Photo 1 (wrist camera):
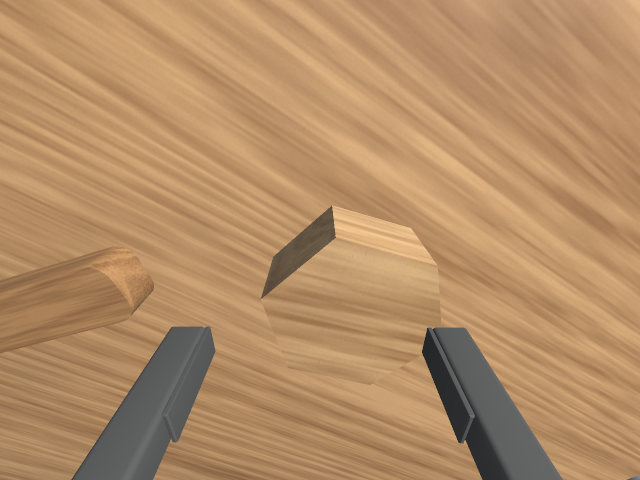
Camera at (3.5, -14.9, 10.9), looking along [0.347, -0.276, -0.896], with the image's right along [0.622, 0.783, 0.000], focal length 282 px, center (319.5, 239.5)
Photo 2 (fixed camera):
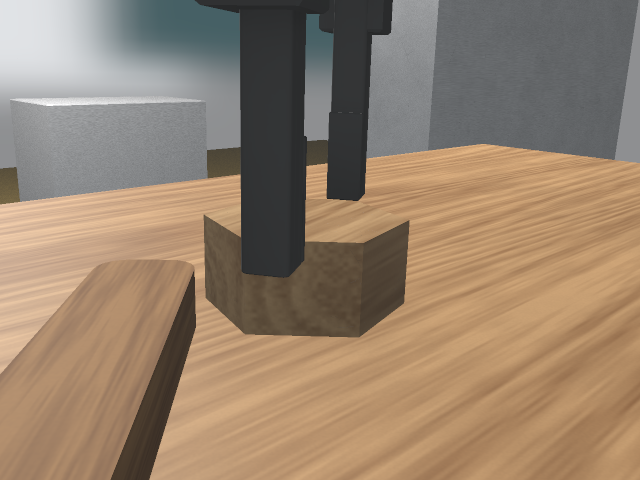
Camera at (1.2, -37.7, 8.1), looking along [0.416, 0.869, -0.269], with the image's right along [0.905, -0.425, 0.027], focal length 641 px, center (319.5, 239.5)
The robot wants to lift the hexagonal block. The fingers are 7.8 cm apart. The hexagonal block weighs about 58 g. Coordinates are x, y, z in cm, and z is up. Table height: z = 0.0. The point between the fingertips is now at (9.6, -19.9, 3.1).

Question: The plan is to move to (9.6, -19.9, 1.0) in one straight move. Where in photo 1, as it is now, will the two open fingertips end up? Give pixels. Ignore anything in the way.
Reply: (229, 302) and (408, 302)

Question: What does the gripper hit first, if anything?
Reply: The hexagonal block
